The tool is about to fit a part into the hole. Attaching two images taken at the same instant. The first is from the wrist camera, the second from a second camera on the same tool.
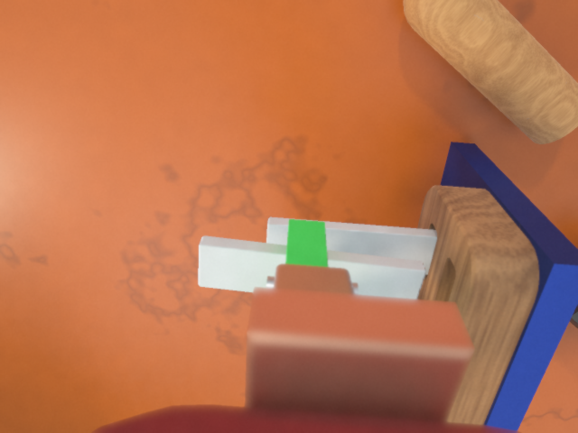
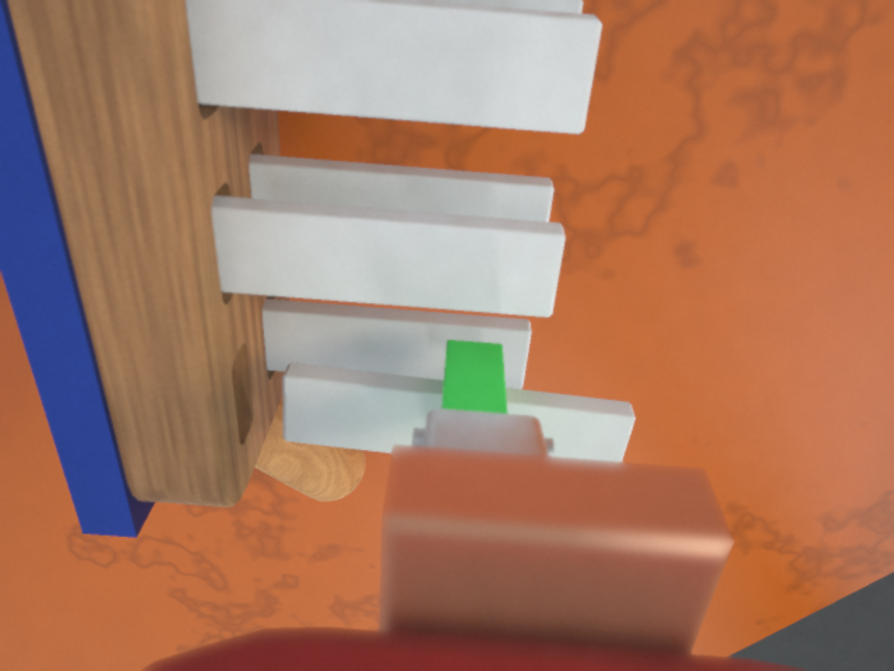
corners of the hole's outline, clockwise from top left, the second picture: [245, 337], [254, 418], [240, 450], [230, 366]
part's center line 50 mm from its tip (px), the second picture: [529, 430]
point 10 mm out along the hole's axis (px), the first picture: [413, 287]

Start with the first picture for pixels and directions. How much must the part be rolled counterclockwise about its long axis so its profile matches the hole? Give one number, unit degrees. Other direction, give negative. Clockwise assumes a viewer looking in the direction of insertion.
+2

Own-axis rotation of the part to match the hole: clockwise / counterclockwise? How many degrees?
counterclockwise, 2°
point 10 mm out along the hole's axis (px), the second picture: [292, 398]
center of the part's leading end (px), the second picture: [285, 401]
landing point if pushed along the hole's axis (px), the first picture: [445, 288]

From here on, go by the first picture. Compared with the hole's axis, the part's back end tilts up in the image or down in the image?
up
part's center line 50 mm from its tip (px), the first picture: [262, 268]

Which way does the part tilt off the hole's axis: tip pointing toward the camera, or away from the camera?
away

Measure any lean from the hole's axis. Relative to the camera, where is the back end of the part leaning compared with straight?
Toward the camera
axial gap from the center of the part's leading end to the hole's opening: 8.5 mm
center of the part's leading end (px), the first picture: [418, 286]
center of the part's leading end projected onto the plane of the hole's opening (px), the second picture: [243, 398]

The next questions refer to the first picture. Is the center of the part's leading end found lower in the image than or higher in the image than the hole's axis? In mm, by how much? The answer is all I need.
higher, 0.5 mm
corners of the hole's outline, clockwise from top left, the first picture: [447, 253], [457, 272], [441, 325], [433, 305]
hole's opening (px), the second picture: [243, 394]
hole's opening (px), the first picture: [444, 289]

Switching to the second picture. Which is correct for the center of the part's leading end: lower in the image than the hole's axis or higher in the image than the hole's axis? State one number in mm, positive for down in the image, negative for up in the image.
+0.8

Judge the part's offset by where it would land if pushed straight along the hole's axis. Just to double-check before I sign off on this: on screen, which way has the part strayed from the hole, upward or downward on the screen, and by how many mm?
Downward, 0.8 mm
